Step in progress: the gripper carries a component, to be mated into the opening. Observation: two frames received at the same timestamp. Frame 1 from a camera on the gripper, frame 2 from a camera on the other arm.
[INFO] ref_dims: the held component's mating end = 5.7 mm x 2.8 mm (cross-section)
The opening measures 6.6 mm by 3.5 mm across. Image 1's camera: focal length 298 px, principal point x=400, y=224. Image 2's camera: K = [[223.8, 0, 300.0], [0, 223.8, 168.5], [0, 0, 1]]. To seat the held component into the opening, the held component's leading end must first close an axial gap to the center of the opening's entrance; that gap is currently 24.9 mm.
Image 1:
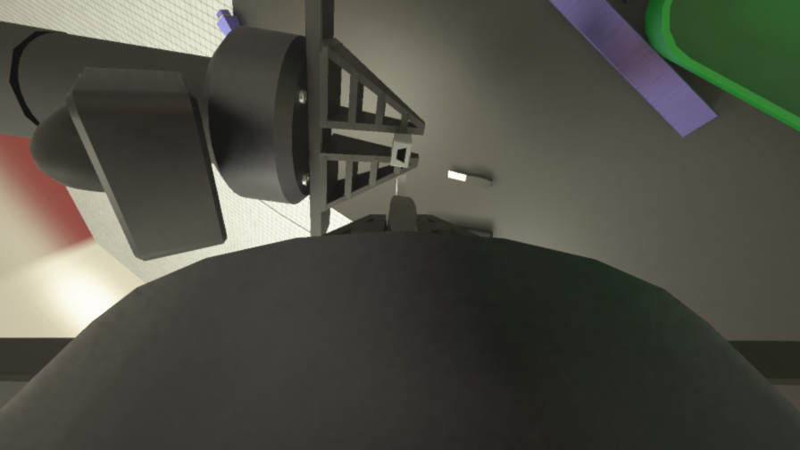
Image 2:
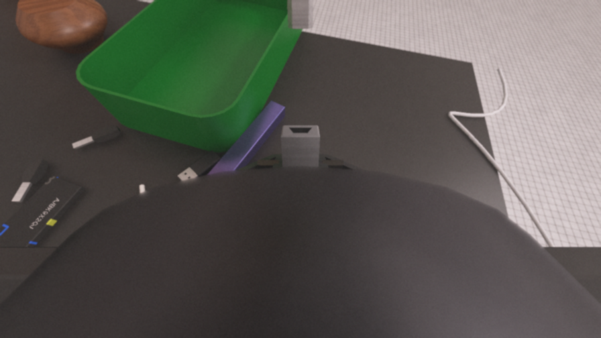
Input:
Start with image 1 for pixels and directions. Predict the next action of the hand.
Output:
It's lined up and straight, so slide it straight in.
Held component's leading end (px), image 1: x=400, y=181
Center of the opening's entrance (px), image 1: x=401, y=154
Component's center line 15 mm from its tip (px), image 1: x=400, y=202
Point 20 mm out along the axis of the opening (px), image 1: x=401, y=175
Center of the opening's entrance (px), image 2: x=300, y=130
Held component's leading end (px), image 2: x=300, y=28
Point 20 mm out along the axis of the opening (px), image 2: x=300, y=52
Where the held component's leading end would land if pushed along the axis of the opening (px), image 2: x=300, y=130
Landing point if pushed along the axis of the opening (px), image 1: x=400, y=154

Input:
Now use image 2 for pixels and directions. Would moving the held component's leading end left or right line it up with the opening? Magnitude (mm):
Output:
0.0 mm
